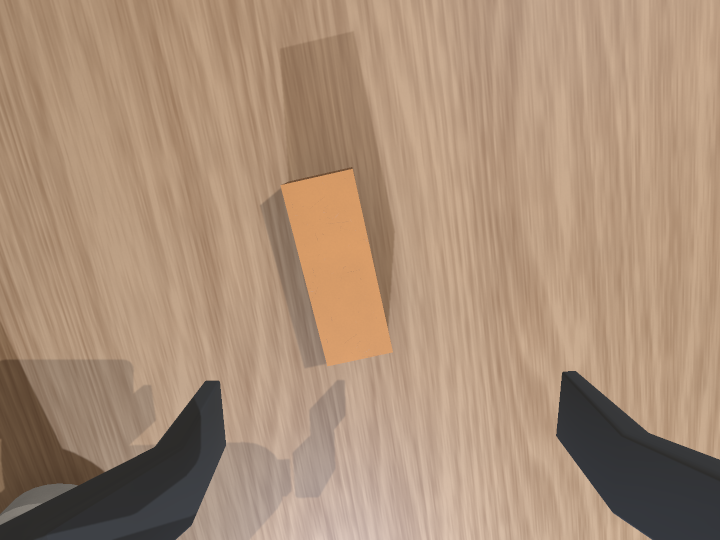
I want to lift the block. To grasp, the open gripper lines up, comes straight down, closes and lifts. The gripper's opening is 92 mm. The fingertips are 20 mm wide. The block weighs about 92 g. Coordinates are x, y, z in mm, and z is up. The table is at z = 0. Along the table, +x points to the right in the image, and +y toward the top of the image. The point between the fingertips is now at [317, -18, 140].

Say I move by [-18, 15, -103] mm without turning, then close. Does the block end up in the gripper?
No.

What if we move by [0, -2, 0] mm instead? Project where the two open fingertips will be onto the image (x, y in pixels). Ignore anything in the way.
[223, 420] and [558, 411]

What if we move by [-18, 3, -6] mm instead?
[164, 394] and [488, 386]
